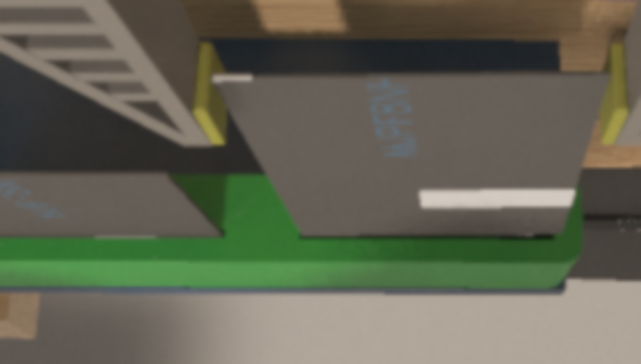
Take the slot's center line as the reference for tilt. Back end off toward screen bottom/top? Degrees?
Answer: Toward screen top, 3°
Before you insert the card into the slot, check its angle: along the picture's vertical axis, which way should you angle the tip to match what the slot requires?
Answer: Up
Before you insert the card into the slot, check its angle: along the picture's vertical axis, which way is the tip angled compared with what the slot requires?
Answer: Down
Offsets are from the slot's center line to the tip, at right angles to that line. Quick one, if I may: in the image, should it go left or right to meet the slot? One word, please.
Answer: left
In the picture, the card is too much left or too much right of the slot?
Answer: Too much right
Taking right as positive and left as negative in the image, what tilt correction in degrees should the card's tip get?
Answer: -2°
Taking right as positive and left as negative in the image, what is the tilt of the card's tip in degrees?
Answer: 2°
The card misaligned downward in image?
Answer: Yes
